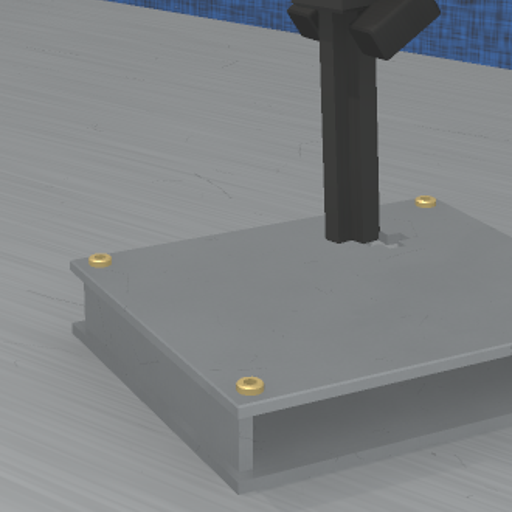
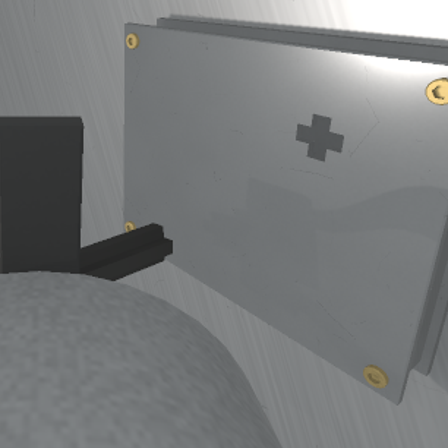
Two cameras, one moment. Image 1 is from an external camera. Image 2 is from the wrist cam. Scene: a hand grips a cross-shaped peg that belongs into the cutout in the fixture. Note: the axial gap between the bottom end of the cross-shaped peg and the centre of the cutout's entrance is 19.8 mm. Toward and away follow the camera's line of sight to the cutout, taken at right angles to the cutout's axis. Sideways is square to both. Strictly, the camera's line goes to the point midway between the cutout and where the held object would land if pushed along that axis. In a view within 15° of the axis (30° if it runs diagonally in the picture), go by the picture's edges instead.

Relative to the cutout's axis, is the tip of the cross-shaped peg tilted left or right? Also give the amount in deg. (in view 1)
right, 3 degrees
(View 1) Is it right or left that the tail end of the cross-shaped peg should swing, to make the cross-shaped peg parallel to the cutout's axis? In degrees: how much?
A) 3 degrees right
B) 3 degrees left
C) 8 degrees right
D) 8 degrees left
A
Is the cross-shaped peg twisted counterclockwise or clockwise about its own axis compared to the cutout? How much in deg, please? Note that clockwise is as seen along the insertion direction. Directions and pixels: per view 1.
counterclockwise, 10 degrees
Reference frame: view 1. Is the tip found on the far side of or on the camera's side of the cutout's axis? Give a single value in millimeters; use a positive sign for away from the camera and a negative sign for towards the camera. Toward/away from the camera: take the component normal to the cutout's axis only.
-52
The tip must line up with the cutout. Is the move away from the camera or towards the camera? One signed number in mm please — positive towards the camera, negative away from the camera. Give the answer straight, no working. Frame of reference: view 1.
-52
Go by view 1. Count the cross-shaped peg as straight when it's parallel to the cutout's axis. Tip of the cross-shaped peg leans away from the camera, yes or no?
No
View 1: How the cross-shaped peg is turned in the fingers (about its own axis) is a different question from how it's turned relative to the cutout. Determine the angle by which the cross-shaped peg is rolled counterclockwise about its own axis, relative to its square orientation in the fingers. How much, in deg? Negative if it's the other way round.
10
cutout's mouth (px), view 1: [384, 239]
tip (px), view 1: [352, 236]
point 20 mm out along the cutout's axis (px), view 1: [386, 161]
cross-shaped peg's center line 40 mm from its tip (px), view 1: [347, 48]
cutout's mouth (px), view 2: [318, 137]
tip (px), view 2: [159, 241]
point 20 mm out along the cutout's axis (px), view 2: [270, 157]
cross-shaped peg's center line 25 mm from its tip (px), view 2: [97, 264]
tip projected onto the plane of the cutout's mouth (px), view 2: [202, 221]
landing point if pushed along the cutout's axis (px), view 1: [350, 323]
